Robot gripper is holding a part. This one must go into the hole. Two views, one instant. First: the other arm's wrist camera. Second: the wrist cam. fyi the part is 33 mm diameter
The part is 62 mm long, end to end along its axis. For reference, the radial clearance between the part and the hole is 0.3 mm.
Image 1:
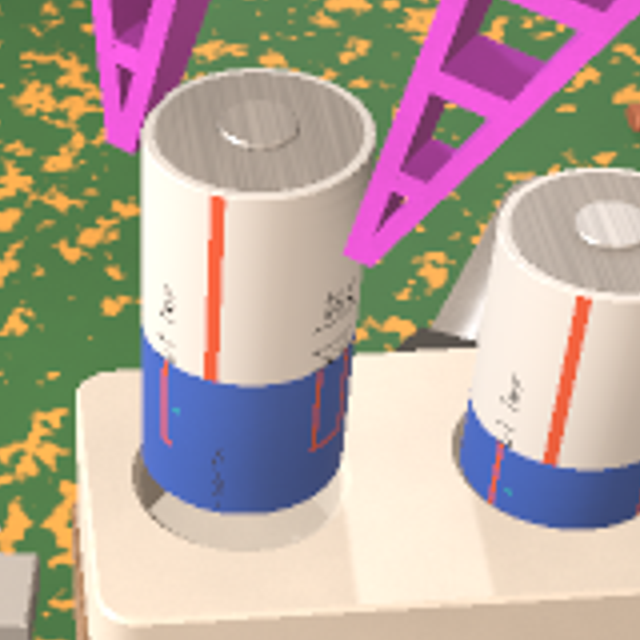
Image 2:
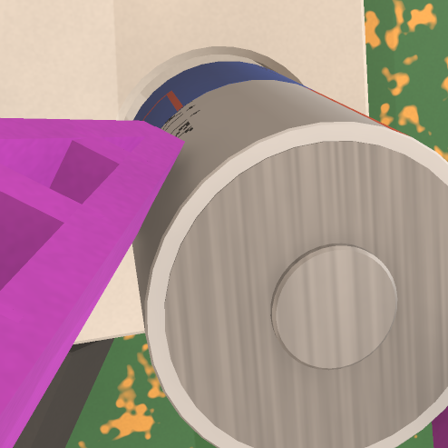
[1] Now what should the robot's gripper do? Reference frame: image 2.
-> It's lined up and straight, so push it straight in.
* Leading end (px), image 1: [241, 446]
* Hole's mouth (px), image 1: [241, 473]
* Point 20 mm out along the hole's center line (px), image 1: [245, 382]
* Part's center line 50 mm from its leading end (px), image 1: [255, 194]
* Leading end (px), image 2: [228, 164]
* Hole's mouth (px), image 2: [221, 156]
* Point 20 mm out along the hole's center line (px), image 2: [242, 183]
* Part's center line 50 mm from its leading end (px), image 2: [303, 264]
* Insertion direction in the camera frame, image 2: [-0.27, -0.18, 0.95]
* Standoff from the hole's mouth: 6.0 mm
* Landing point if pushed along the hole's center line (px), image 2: [222, 157]
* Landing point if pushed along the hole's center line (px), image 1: [239, 473]
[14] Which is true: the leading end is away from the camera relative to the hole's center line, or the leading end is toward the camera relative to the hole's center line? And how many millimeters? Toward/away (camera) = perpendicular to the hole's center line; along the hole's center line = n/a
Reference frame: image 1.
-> Away, 0.1 mm
